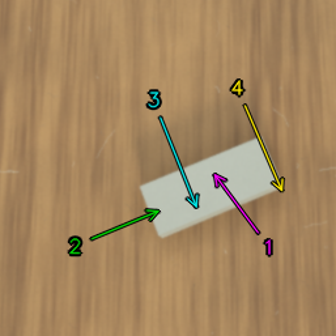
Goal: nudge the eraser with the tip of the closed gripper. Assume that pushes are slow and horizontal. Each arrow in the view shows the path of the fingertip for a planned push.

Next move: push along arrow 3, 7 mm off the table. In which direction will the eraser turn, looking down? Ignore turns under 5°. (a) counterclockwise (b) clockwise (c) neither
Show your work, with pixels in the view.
The push goes from (160, 117) to (196, 206).
In the view, it goes mostly down.
The center of mass is at (211, 187).
The push's line passes left of the center of mass.
Pushing down, left of the center of mass, turns it counterclockwise.
Answer: a
